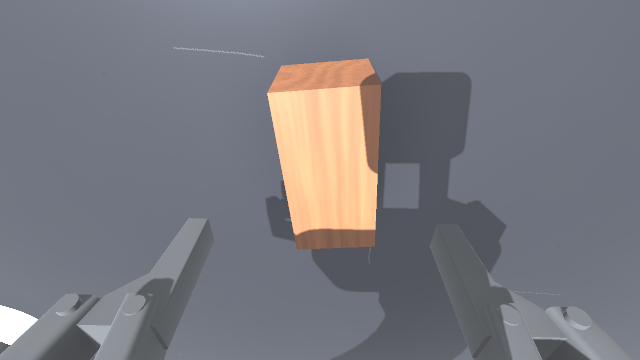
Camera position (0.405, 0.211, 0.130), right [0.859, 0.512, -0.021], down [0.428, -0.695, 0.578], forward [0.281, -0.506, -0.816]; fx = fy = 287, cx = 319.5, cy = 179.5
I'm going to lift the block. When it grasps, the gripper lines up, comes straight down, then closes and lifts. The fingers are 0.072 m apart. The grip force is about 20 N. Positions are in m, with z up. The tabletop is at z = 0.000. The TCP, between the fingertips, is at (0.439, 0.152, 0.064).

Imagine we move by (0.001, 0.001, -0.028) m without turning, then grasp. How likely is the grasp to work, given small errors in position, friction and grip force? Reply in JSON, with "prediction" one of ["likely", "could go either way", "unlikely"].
{"prediction": "could go either way"}
